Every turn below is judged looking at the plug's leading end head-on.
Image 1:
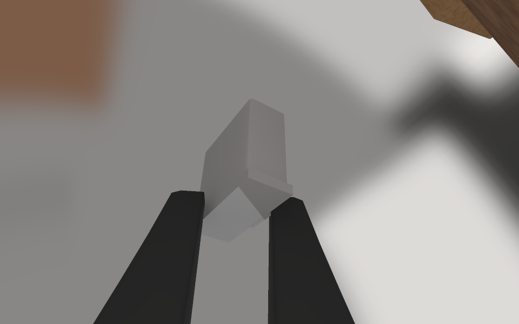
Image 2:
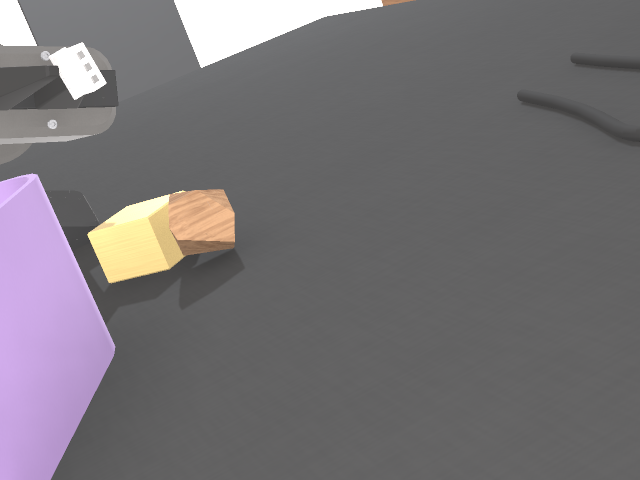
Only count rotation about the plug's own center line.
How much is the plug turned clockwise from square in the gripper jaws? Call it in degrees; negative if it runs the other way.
-28
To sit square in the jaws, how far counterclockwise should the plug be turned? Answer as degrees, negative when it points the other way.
-28
